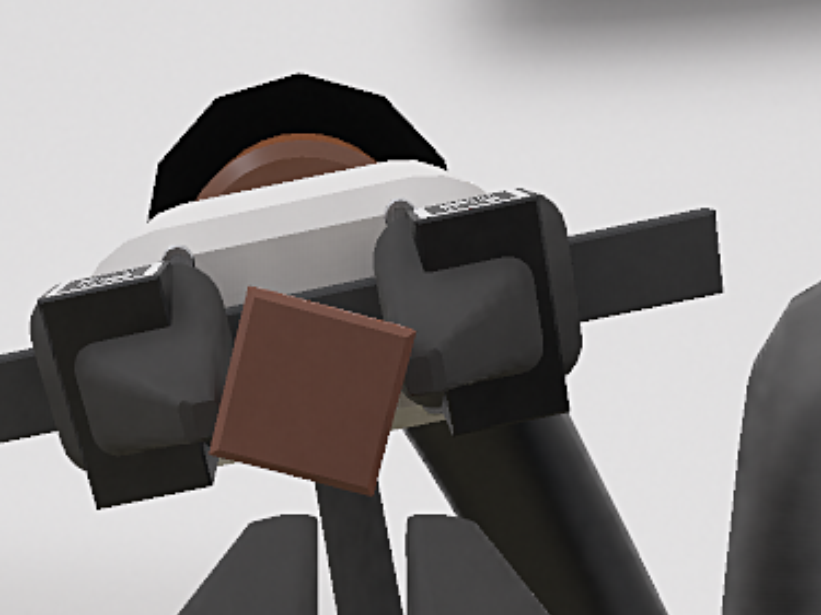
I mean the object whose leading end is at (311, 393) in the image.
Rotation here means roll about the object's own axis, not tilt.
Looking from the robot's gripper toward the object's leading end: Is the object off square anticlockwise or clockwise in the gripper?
anticlockwise
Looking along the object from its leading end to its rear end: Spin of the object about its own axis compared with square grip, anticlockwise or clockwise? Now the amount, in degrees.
26° clockwise
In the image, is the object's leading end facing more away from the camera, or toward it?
toward
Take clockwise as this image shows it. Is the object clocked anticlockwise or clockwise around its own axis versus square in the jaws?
clockwise
